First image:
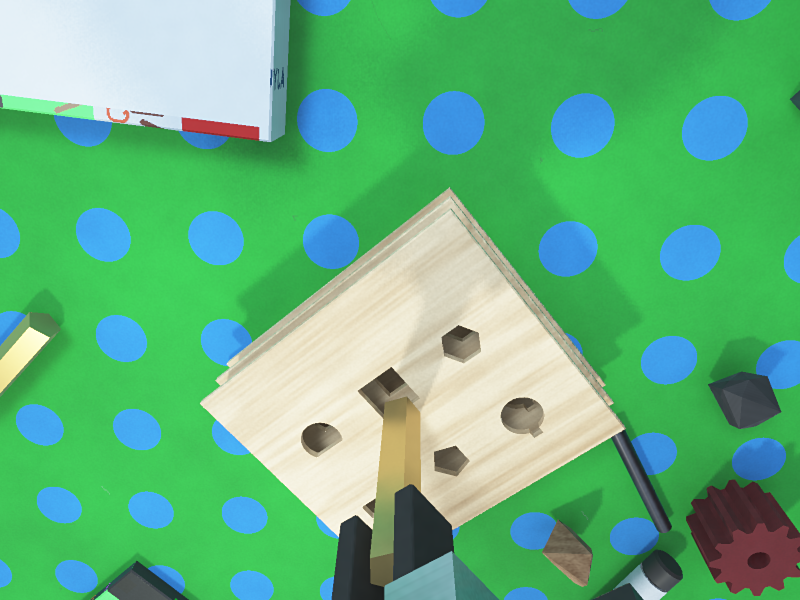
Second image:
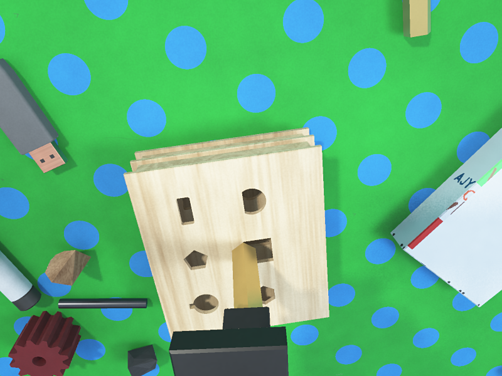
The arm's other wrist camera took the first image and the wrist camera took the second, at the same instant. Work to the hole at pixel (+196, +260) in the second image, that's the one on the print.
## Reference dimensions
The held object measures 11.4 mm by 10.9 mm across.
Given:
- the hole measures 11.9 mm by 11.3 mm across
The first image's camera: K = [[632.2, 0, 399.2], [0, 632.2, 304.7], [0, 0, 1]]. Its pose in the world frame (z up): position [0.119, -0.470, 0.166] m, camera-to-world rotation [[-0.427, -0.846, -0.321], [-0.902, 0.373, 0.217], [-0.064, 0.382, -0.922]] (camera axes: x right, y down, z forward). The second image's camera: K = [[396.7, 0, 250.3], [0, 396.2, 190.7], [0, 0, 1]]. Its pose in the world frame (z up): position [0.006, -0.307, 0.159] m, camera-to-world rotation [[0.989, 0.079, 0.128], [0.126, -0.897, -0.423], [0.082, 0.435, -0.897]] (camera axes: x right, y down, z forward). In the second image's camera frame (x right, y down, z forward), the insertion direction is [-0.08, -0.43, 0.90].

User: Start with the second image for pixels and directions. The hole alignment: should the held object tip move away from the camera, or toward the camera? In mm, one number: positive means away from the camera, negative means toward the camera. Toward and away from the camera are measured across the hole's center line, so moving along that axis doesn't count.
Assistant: 4.0
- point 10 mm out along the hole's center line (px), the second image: (195, 273)
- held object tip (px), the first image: (400, 412)
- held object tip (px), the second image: (244, 252)
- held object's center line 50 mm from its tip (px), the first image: (395, 528)

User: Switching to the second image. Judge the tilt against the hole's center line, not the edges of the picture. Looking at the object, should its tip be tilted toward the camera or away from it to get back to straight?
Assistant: away

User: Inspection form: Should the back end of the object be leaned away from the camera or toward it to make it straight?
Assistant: The back end should be leaned 2° toward the camera.
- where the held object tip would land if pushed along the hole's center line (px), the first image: (401, 411)
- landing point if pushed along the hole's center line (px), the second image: (244, 252)

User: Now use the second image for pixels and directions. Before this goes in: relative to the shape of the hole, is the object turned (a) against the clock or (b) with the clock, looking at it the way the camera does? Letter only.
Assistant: b

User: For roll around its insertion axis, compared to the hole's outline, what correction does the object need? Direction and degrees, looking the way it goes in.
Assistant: Counterclockwise 3°
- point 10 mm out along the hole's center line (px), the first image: (450, 481)
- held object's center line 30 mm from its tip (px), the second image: (247, 295)
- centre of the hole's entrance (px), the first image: (450, 461)

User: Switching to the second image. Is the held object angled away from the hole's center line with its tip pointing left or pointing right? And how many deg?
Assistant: right, 1 deg
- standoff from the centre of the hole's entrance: 0.4 mm
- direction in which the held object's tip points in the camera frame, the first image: [0.03, -0.38, 0.92]
